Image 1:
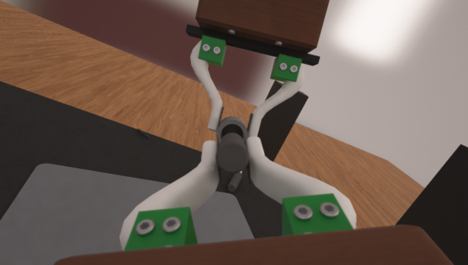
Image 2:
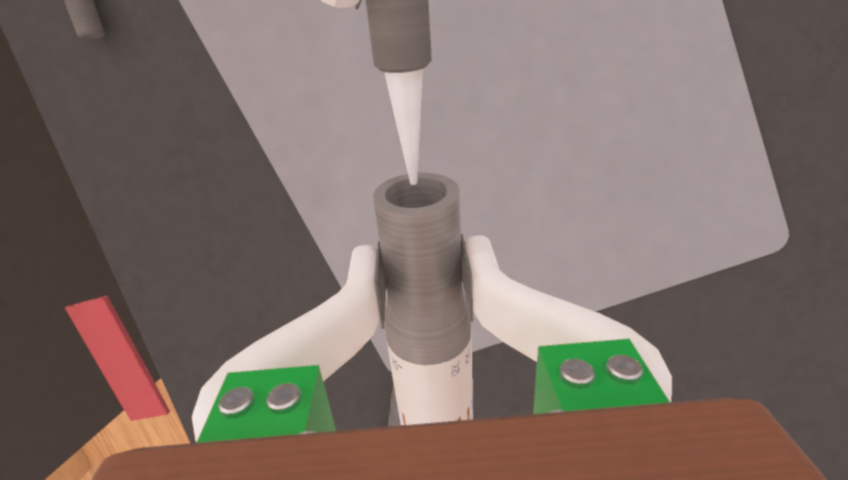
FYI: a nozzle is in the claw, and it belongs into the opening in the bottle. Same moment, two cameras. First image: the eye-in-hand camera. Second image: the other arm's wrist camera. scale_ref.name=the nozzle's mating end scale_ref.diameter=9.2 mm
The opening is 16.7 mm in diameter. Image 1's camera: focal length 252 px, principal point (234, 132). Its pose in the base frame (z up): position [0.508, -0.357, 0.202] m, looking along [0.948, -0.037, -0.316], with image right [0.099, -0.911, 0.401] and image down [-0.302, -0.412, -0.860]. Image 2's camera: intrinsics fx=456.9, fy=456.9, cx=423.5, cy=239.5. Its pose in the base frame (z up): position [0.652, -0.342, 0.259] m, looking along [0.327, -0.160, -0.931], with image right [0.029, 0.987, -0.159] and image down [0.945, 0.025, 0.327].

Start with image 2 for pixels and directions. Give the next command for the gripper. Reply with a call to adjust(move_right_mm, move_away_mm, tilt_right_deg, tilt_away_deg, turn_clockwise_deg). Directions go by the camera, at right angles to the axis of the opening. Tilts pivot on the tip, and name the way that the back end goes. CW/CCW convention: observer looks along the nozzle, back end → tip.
adjust(0.4, -2.5, 0, 0, 0)

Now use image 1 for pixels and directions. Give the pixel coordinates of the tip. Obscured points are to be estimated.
(231, 139)

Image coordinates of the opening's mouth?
(232, 135)

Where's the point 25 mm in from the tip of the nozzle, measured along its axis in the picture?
(232, 142)

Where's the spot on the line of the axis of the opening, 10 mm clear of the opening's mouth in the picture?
(232, 136)

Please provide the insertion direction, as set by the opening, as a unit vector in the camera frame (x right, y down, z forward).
[-0.01, -0.06, 1.00]

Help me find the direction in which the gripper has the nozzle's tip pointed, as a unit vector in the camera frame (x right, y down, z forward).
[-0.01, -0.06, 1.00]

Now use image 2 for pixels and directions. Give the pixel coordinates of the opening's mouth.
(416, 192)

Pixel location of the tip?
(413, 183)

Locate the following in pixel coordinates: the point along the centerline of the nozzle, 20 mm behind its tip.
(407, 109)

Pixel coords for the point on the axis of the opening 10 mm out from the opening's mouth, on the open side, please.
(413, 157)

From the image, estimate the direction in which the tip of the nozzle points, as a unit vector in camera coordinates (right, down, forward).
[0.07, 0.82, 0.56]

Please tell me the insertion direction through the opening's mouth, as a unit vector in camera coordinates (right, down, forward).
[0.07, 0.82, 0.56]

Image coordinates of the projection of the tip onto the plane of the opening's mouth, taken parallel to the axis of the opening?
(414, 187)

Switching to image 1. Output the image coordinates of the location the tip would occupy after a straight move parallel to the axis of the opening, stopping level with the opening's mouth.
(231, 139)
